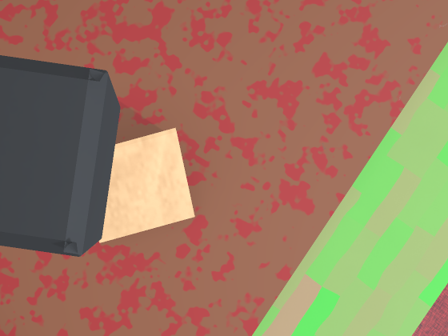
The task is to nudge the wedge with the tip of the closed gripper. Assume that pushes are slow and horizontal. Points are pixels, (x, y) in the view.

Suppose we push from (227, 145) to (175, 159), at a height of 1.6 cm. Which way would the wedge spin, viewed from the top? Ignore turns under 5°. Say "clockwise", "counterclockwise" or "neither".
neither
